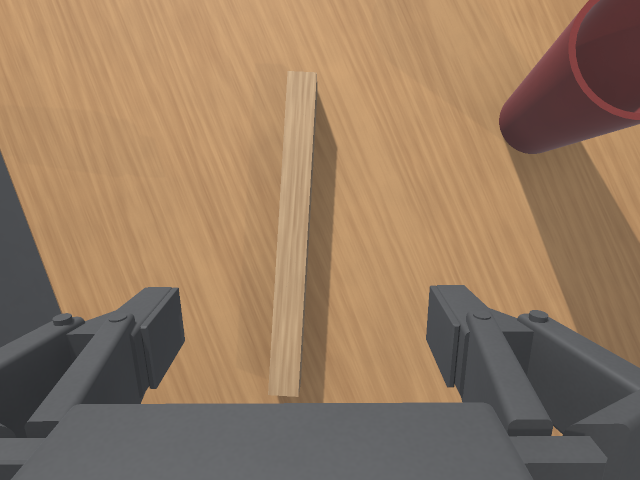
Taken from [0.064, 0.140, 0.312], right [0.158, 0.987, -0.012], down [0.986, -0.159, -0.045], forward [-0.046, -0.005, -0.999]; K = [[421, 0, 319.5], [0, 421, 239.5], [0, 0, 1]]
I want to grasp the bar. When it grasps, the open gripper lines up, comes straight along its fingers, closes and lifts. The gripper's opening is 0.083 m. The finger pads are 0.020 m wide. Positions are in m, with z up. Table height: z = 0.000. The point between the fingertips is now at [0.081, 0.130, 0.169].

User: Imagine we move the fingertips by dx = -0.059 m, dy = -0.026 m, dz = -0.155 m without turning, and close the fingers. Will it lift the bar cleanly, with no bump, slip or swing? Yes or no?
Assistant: Yes

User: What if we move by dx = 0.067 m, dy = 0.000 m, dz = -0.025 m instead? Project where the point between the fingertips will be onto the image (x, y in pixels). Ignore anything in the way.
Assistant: [334, 477]

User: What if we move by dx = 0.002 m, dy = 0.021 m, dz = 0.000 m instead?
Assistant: [365, 310]
